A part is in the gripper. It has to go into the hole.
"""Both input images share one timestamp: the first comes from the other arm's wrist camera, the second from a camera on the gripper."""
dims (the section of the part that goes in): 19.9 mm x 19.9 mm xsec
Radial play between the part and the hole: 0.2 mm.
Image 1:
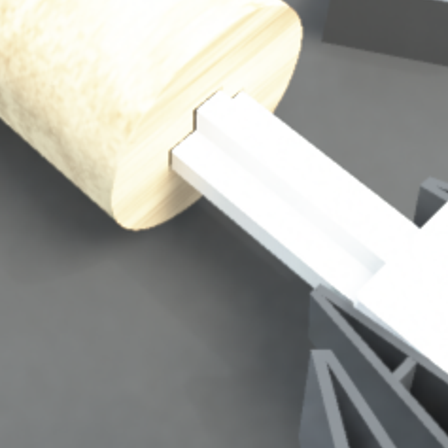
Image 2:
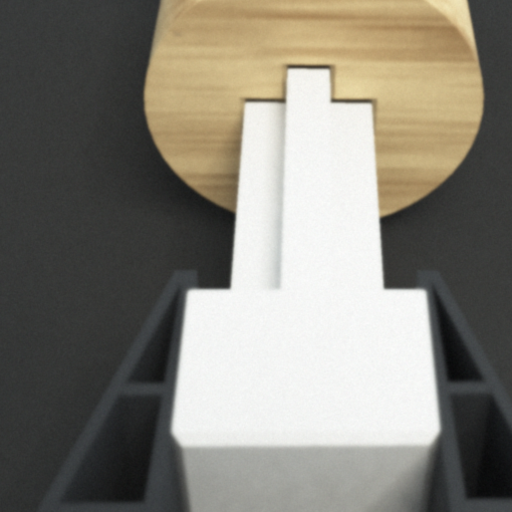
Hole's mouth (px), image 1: (206, 129)
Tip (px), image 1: (207, 130)
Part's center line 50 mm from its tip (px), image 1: (404, 289)
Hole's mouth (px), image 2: (308, 118)
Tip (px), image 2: (308, 118)
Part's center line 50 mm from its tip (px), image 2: (306, 376)
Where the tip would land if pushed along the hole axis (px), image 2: (308, 117)
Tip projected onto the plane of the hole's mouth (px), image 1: (206, 129)
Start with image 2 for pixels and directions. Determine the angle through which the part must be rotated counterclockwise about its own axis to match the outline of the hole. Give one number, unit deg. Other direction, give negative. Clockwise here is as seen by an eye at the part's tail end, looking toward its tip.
0
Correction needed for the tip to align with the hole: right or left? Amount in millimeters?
0.0 mm
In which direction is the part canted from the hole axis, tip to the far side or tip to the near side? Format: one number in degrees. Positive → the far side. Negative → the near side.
0
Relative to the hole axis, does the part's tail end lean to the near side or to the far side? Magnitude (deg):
0 degrees
